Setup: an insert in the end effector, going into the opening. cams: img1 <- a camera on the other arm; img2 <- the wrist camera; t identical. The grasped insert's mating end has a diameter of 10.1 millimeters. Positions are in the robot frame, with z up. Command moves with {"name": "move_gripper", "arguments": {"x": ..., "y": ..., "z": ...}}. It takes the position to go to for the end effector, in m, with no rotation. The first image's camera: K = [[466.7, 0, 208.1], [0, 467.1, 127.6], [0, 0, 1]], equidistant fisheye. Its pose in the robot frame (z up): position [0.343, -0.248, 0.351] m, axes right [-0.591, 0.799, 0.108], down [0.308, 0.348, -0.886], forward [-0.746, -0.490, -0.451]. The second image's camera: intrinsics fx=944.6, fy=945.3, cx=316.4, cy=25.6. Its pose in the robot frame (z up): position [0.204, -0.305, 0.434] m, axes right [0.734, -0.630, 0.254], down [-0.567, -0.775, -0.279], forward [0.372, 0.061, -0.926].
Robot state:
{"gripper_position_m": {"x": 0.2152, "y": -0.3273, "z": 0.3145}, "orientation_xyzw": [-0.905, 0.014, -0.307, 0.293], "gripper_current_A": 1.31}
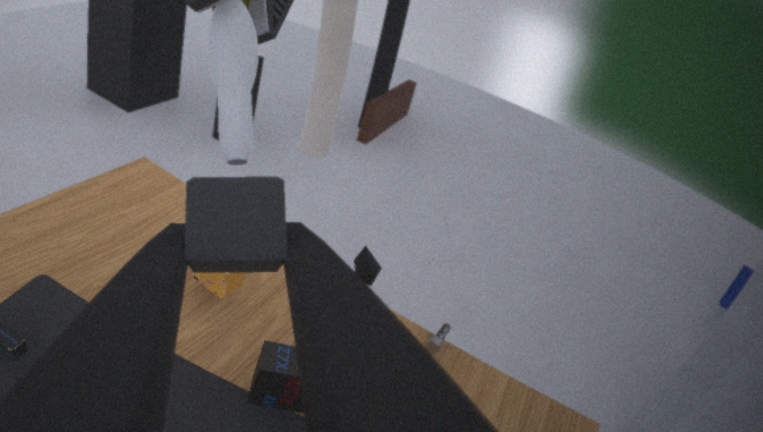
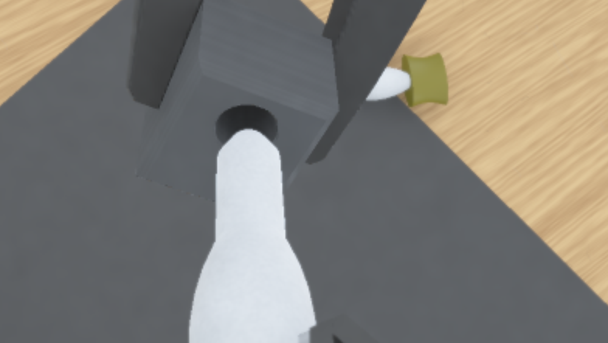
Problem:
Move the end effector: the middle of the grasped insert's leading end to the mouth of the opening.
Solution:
{"name": "move_gripper", "arguments": {"x": 0.2178, "y": -0.3253, "z": 0.3088}}

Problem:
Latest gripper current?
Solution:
1.31 A
